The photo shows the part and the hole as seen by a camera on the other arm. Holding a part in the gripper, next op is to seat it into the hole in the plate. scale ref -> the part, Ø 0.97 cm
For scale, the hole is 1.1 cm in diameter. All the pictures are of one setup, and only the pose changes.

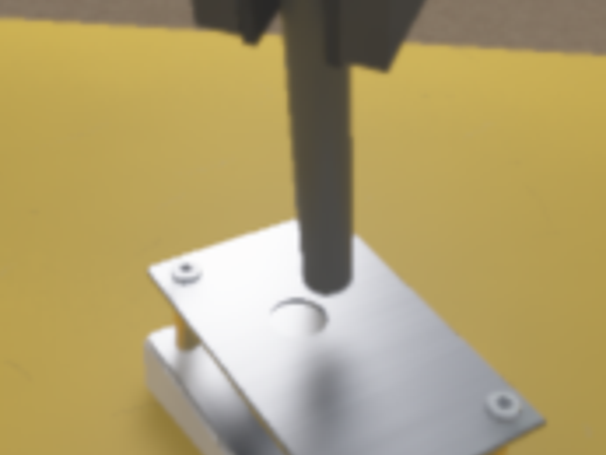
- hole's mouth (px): (299, 317)

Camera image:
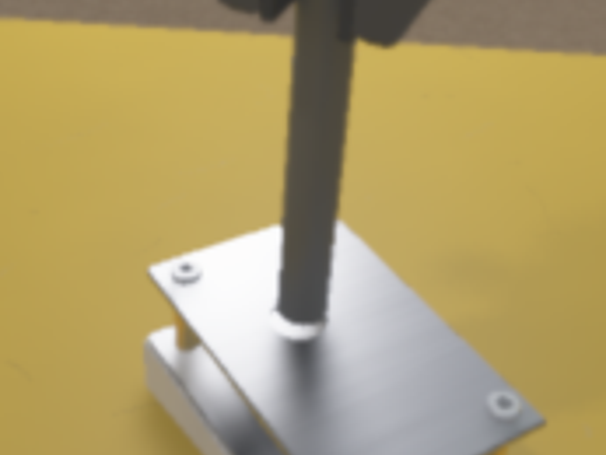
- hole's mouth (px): (299, 317)

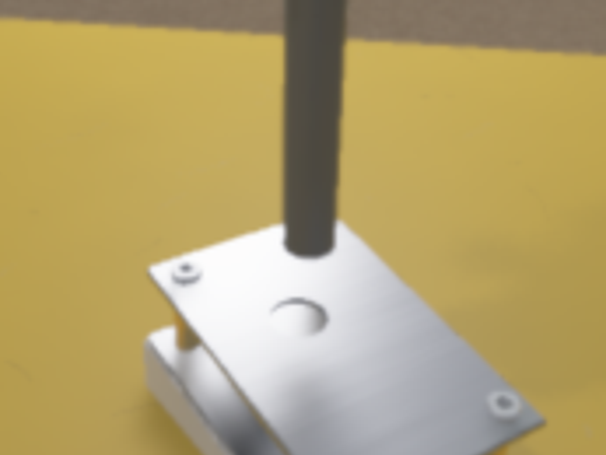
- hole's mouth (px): (299, 317)

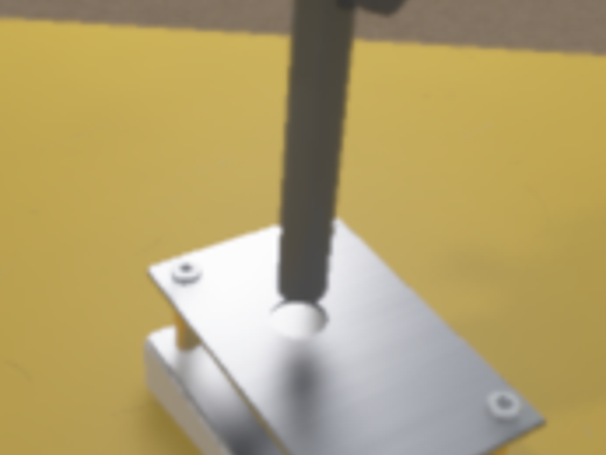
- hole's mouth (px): (299, 317)

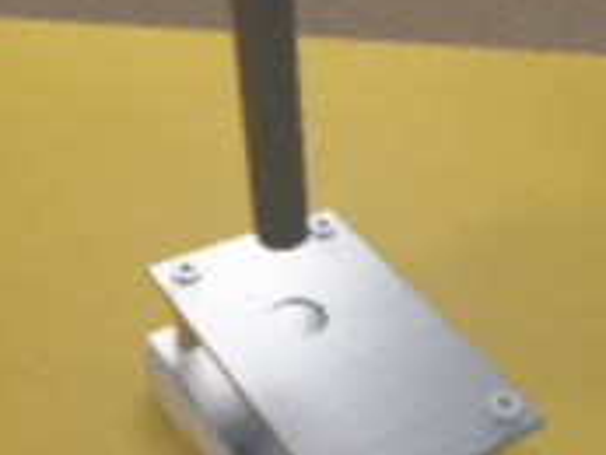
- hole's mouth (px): (299, 317)

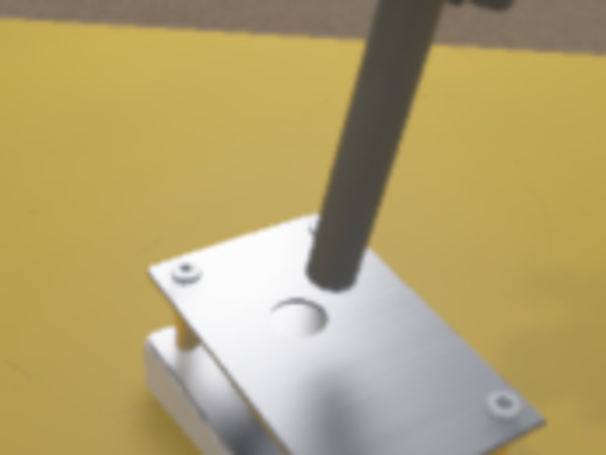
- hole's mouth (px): (299, 317)

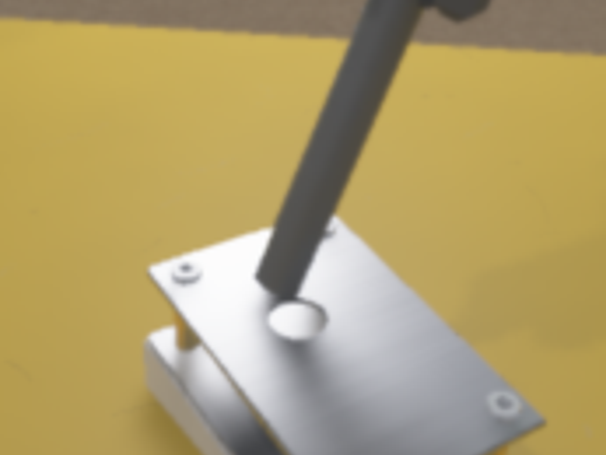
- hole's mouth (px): (299, 317)

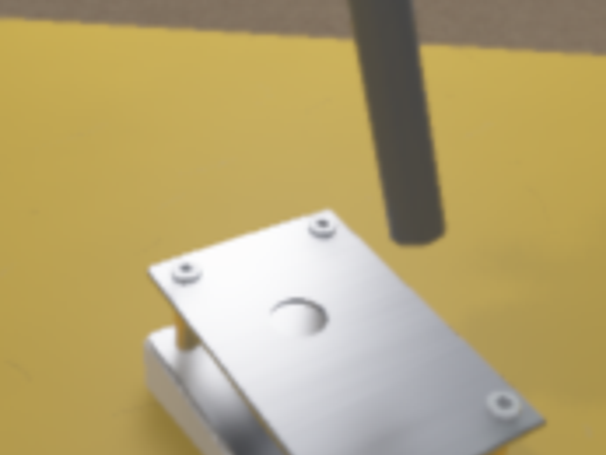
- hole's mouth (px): (299, 317)
